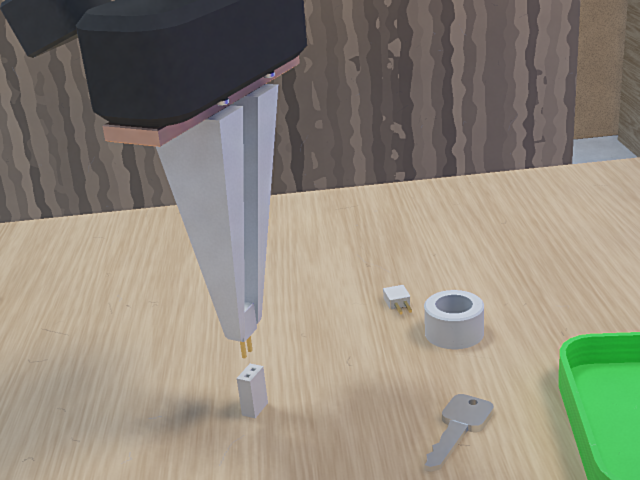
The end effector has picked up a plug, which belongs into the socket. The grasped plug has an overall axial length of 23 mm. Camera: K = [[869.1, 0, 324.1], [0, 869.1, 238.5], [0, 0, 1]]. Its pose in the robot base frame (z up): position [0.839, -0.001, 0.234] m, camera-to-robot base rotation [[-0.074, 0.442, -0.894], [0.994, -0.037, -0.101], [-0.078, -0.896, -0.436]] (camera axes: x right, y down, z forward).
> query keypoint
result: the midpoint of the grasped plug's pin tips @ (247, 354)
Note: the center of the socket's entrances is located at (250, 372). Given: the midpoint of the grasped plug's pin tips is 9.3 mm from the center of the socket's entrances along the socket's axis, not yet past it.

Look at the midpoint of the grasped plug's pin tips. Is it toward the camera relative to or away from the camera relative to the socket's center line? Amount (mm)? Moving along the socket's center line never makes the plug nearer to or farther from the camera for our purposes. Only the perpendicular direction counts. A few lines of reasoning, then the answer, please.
Leading end at (247, 354), socket at (250, 372)
Gap along the axis ≈ 9.3 mm
Pushed straight in, it lands at (249, 372)
Its miss has a component of 0.1 px toward the camera
Scale that way ≈ 1.3 px/mm
Offset = 0.1 / 1.3 = 0.1 mm
Final answer: toward, 0.1 mm
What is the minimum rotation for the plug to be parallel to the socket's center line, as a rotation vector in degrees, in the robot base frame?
[0, 0, 0]
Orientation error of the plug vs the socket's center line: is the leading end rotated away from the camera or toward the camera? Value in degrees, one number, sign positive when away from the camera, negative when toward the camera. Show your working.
Leading end at (247, 354)
10 mm back along its center line: (244, 334)
If it were straight, that would be at (244, 334)
The difference has a component of 0.0 px away from the camera
At about 1.24 px/mm, that's 0.0 / 1.24 = 0.0 mm
Its rear end leans asin(0.0 / 10) = 0° that way
Final answer: 0
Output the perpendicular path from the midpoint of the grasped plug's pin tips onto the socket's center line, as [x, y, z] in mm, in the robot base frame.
[0.0, 0.0, 0.0]
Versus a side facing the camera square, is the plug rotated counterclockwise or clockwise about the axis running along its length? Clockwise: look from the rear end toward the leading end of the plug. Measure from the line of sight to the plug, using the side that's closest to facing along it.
clockwise
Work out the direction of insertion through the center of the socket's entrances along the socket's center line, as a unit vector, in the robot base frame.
[0.00, 0.00, -1.00]
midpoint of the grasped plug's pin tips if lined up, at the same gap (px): (247, 354)
